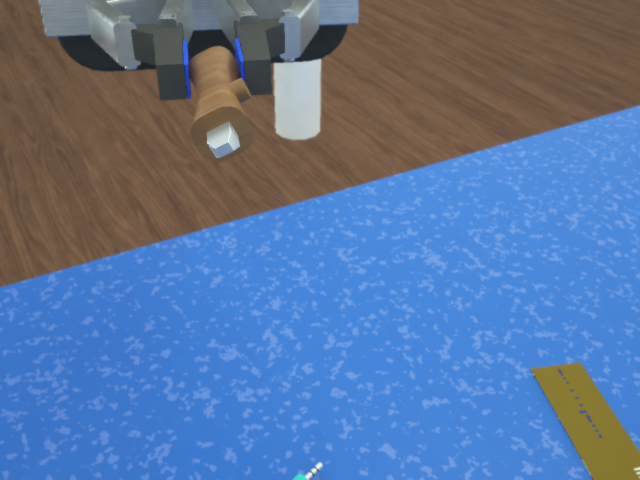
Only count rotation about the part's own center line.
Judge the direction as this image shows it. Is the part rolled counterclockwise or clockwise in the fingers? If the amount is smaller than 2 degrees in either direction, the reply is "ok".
counterclockwise
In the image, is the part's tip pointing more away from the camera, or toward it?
toward
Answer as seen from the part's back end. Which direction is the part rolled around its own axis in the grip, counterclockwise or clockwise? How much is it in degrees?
25 degrees clockwise
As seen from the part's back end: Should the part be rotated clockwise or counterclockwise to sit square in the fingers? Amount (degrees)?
25 degrees counterclockwise
